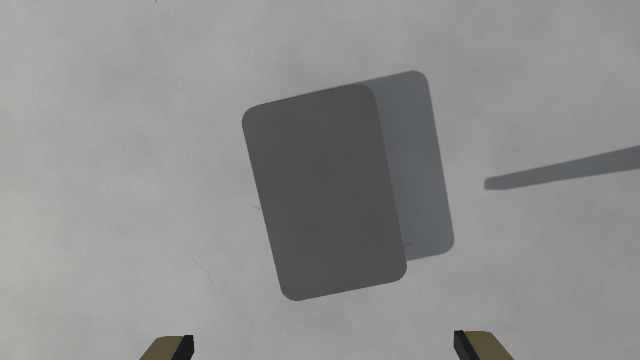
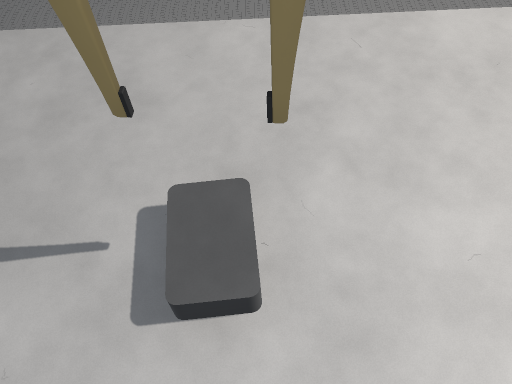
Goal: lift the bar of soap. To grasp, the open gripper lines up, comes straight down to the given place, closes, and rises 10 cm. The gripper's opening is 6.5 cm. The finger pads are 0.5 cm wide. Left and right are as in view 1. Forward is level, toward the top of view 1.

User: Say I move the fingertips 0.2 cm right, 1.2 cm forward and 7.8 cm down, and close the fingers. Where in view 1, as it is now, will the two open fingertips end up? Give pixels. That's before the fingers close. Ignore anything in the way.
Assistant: (245, 217) and (409, 214)

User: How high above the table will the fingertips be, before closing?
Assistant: 2.7 cm

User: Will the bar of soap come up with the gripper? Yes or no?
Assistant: No

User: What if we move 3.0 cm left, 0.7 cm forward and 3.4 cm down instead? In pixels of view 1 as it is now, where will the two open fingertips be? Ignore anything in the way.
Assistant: (124, 269) and (330, 265)

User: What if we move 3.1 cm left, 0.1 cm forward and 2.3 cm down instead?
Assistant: (108, 302) and (328, 299)
